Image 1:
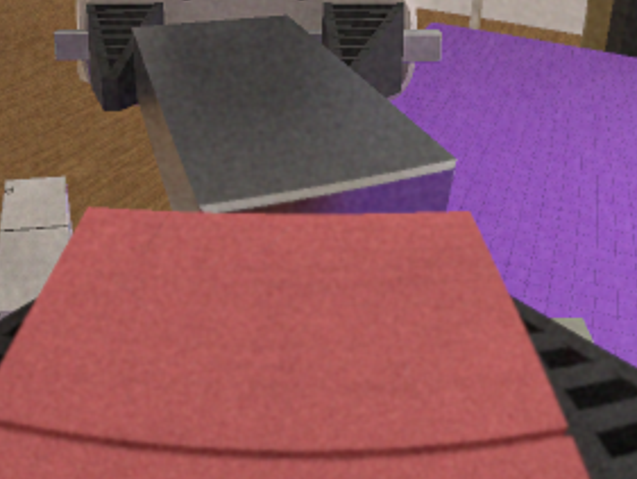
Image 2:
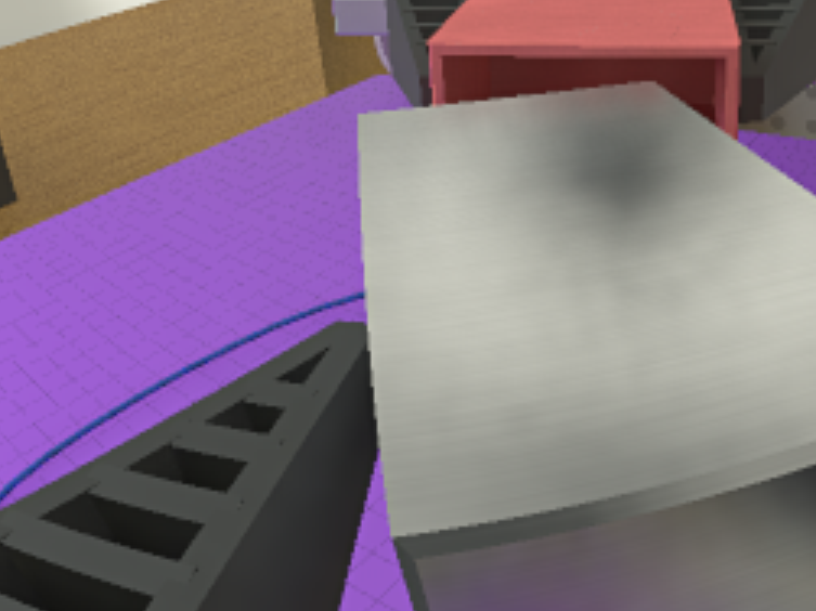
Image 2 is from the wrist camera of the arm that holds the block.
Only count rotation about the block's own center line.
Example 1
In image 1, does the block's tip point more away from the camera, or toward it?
toward
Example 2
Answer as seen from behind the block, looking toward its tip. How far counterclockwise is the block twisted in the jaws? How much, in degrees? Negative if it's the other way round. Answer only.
2
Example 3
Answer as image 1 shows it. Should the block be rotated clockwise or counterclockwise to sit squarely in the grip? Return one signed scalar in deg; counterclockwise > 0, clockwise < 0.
2
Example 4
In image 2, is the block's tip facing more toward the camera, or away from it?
away
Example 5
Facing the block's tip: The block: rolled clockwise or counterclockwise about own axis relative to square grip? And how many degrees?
clockwise, 2°
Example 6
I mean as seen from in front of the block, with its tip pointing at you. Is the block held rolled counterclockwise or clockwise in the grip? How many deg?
clockwise, 2°
